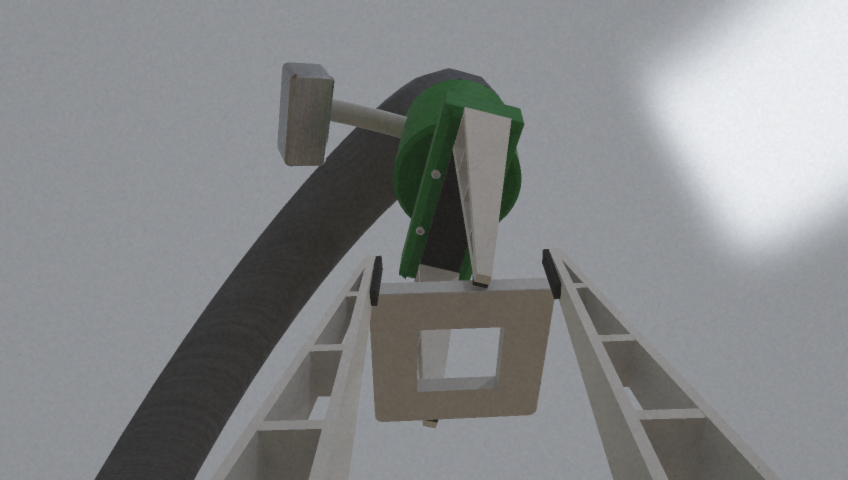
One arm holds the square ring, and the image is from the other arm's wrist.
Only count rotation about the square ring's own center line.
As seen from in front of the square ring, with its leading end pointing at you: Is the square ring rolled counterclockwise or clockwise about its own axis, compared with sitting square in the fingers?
counterclockwise
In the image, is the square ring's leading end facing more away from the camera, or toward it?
toward
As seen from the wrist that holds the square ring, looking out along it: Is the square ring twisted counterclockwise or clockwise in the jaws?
clockwise
